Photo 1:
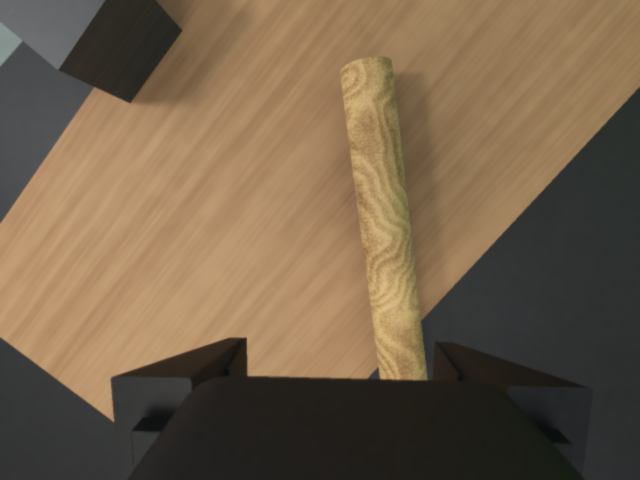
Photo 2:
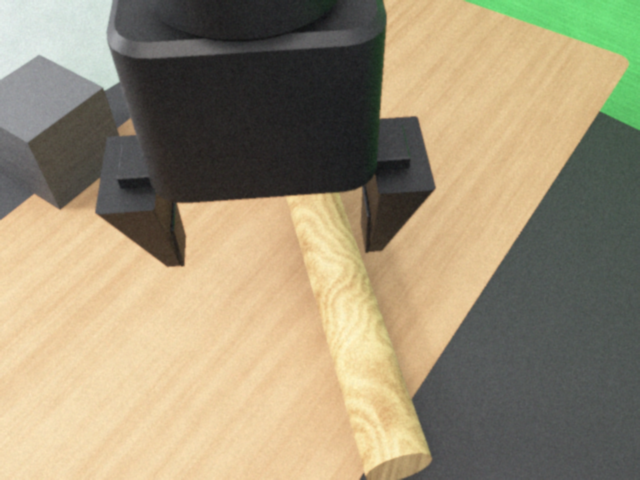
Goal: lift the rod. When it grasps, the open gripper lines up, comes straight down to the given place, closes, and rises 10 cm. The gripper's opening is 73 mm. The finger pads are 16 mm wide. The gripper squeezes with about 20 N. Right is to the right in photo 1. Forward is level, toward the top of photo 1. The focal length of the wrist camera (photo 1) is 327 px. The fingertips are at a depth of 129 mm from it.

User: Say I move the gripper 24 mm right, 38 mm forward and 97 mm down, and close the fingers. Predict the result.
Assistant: It's held firmly, and lifts cleanly.

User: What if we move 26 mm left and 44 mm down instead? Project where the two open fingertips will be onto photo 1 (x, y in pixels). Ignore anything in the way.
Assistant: [219, 315] and [357, 317]

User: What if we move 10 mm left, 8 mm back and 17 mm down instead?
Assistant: [234, 354] and [397, 358]
